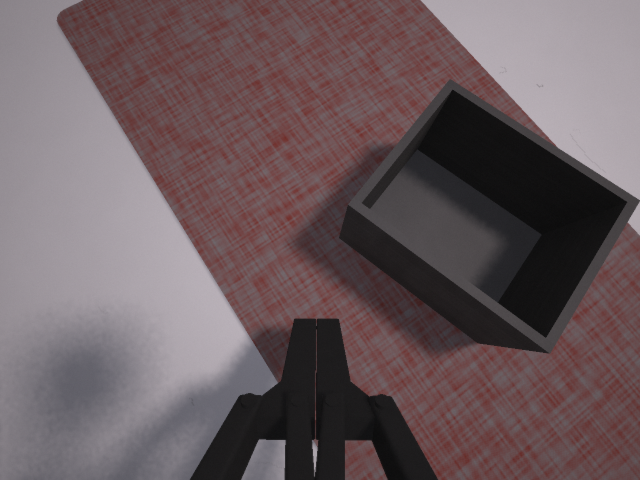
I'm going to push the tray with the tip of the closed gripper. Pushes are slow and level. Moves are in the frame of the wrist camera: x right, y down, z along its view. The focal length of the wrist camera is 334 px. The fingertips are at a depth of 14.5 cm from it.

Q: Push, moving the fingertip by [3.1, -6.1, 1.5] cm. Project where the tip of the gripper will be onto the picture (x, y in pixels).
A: [381, 193]

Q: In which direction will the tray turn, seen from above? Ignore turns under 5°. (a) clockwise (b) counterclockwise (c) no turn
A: a
